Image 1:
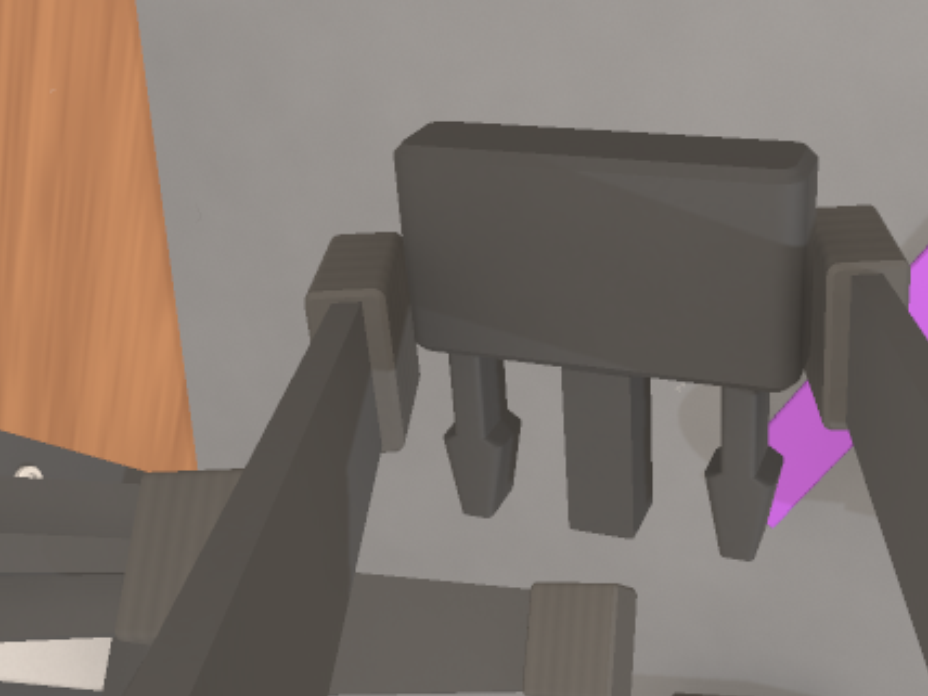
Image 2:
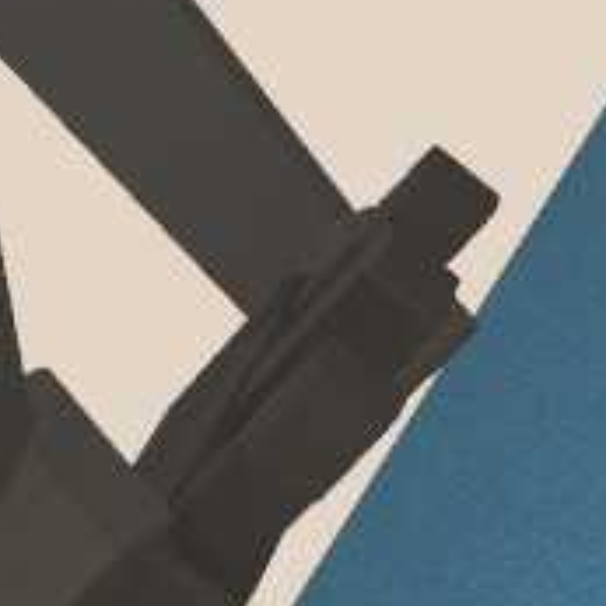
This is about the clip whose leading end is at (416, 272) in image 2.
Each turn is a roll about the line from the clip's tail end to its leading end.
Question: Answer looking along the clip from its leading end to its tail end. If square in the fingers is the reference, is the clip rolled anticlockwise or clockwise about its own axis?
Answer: Anticlockwise
